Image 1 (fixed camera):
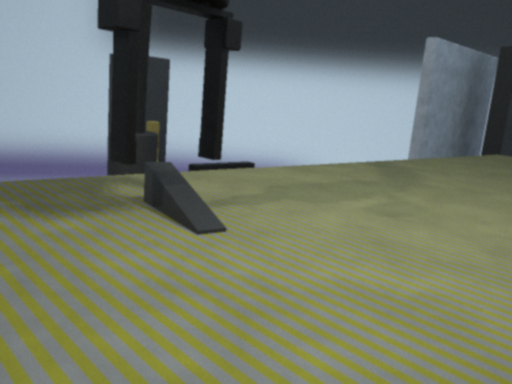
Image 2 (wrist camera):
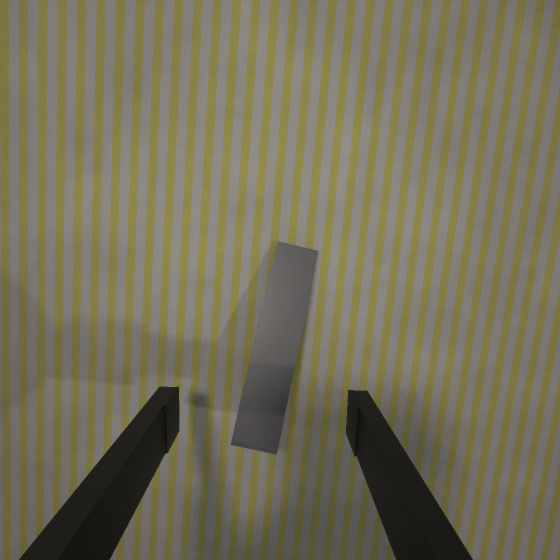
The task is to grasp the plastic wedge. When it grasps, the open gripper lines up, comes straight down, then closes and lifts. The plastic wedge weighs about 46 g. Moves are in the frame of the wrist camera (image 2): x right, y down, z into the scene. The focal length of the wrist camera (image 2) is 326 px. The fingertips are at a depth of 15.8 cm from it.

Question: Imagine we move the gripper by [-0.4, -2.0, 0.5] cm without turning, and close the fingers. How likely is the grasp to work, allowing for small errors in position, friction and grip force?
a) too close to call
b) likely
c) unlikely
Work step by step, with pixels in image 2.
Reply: Open fingertips: [174, 365] and [337, 368]
Their height above the table: 3.4 cm
Way in: clear.
Between the pads: nothing. They close 0.7 cm short of it.
Answer: c

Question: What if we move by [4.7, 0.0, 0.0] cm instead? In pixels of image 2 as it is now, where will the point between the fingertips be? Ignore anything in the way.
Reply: [359, 410]
